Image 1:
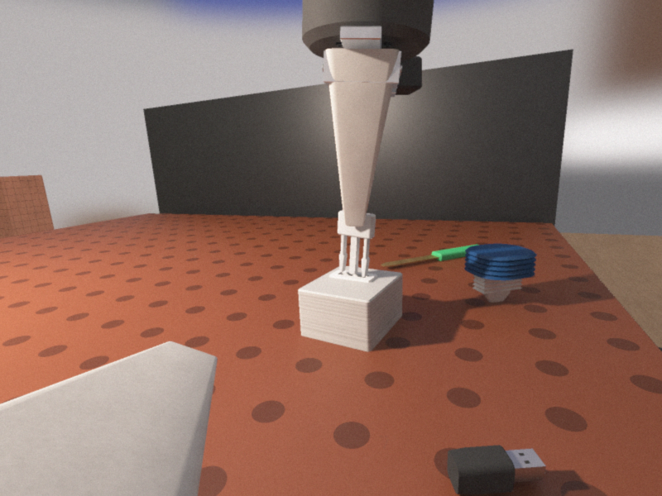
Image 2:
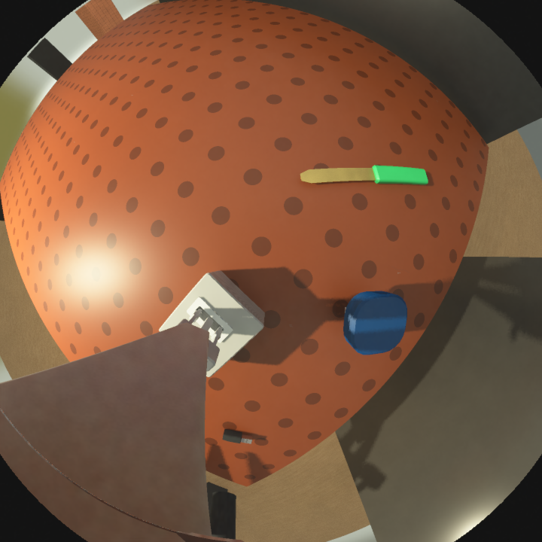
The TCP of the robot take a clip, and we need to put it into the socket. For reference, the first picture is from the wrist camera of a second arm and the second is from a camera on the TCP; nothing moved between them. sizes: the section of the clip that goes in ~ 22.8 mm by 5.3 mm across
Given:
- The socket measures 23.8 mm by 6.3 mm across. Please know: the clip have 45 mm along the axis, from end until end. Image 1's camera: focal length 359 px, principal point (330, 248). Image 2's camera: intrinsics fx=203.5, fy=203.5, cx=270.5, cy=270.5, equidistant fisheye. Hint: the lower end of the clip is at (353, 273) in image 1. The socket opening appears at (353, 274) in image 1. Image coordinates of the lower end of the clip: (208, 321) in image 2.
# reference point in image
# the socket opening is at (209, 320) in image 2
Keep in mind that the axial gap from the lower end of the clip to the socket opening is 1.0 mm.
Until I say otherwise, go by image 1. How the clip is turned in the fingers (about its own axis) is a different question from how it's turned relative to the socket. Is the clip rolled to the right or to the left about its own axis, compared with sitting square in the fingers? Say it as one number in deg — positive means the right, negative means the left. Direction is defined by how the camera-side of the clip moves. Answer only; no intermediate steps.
-23
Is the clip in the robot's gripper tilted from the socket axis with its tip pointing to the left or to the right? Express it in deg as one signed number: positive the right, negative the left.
-5
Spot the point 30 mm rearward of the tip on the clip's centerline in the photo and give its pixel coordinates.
(355, 233)
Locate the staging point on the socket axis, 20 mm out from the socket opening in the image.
(352, 248)
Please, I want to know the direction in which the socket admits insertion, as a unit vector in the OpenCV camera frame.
[0.04, 0.97, 0.23]
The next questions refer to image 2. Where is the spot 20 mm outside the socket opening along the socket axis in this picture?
(199, 330)
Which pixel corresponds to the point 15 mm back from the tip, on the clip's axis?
(204, 329)
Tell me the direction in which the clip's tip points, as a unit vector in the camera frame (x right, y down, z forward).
[-0.09, -0.10, 0.99]
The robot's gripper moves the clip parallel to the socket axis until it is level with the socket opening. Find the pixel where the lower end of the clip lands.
(209, 320)
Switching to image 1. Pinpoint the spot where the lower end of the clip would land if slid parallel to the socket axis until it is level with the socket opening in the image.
(353, 274)
